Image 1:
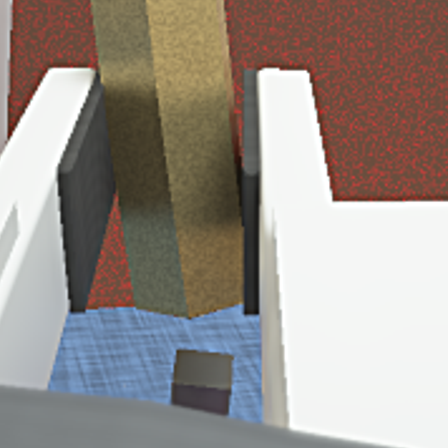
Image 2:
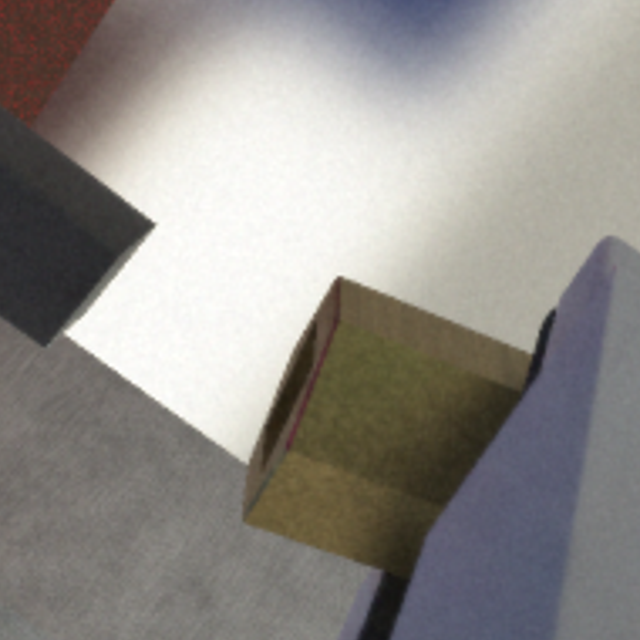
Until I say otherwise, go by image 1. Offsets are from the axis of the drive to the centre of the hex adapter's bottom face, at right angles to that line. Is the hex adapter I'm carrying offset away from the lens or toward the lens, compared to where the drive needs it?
It's offset toward the lens.
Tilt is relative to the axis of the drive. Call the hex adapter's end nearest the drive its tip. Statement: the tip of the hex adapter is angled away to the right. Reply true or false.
true
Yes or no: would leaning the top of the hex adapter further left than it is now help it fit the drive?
no
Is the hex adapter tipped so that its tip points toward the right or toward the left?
Its tip points toward the right.
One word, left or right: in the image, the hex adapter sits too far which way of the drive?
left
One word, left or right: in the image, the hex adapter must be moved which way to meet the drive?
right
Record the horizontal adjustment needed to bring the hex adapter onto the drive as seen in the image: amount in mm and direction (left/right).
2.2 mm right
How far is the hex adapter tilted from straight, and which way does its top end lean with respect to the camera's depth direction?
10 degrees, top end away from the camera
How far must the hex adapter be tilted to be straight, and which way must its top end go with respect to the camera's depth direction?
10 degrees, top end toward the camera
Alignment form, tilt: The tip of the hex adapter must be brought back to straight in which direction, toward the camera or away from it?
The tip must be brought back 10° away from the camera.
